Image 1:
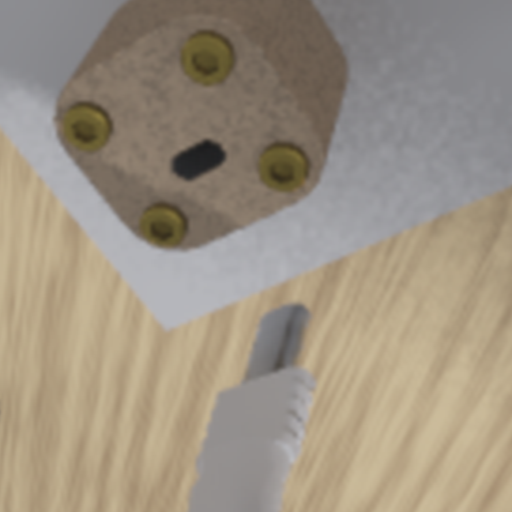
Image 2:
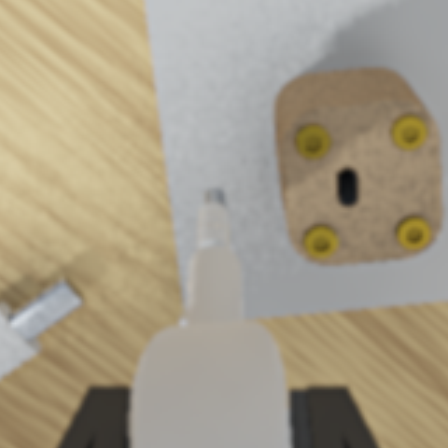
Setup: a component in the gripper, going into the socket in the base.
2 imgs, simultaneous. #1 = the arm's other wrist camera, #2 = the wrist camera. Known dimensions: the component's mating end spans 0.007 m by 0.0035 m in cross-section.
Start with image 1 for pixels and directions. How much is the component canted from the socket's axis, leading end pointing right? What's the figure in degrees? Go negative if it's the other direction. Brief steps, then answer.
Leading end at (285, 316)
30 mm back along its center line: (238, 489)
If it were straight, that would be at (238, 489)
The difference has a component of 0.0 px right
At about 9.32 px/mm, that's 0.0 / 9.32 = 0.0 mm
Its tail end leans asin(0.0 / 30) = 0° that way
=> 0
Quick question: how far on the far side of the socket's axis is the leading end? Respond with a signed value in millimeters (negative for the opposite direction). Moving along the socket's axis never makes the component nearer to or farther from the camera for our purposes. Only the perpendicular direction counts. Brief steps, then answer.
Image 1: leading end at (285, 316), socket at (197, 160)
Image 2: leading end at (215, 205), socket at (347, 187)
Let g be the gap along the axis, d the offset away from image 1's camera, and s the offset to the right in image 1
s ≈ 16.6 mm
In image 1 it looks 13.5 mm out along the axis: 0.56 g + 0.83 d - 0.09 s = 13.5
In image 2 it looks -4.3 mm out along the axis: 0.4 g - 0.83 d + 0.4 s = -4.3
Solving: g = 4.2 mm, d = 15.2 mm
=> +15.2
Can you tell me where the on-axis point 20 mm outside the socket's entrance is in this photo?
(155, 255)
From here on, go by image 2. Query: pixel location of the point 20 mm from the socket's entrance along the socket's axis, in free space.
(366, 237)
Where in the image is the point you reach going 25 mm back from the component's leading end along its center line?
(215, 275)
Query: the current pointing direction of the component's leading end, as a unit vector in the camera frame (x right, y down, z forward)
[0.00, -0.30, 0.95]
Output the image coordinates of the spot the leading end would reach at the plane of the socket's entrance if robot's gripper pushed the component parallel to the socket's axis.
(215, 195)
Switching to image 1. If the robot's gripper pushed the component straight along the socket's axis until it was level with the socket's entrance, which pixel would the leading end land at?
(291, 296)
